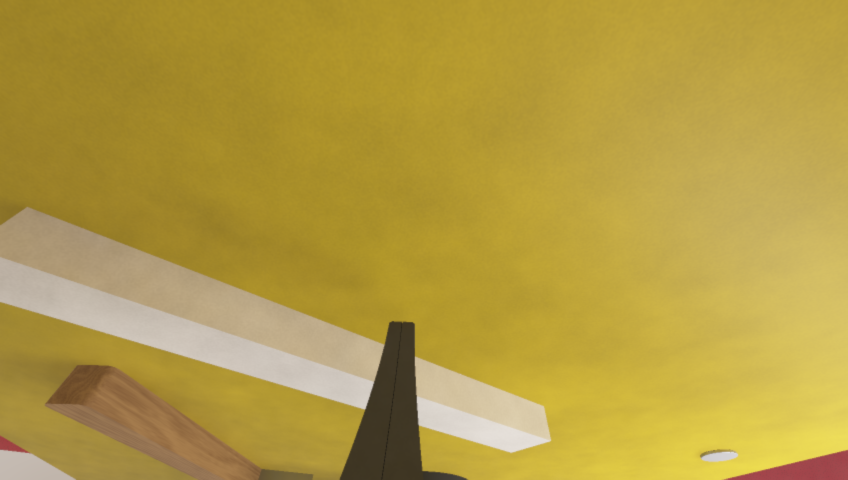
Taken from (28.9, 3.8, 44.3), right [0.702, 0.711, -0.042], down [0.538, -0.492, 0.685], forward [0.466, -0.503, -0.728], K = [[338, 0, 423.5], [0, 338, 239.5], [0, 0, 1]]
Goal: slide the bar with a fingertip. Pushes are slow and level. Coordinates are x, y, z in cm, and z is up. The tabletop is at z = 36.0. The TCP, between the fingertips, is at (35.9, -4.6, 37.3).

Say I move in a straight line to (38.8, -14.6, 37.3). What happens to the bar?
It slides, and turns clockwise by about 25° (seen from above).

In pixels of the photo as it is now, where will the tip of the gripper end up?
(320, 411)

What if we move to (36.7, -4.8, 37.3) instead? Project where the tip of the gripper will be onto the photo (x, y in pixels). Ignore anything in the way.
(415, 334)

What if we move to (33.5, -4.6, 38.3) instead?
(344, 319)

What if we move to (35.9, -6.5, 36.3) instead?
(375, 319)
